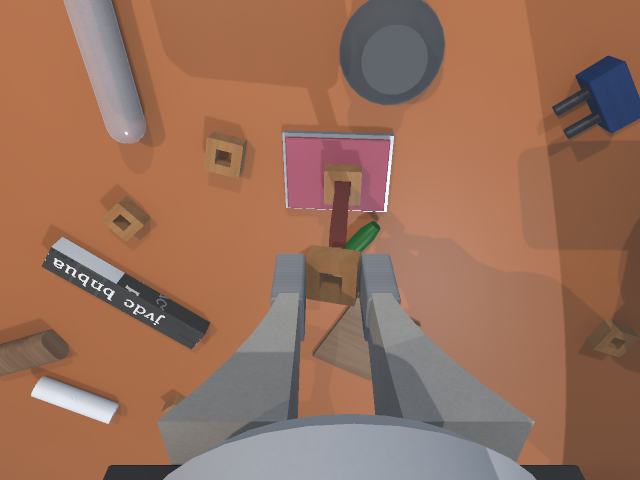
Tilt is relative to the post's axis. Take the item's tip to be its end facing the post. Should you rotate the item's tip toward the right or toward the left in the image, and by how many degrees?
Toward the left, 8°
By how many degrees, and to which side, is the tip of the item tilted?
8° to the right
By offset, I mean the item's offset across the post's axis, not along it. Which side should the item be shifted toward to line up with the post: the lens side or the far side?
the lens side
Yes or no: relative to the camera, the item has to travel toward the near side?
Yes
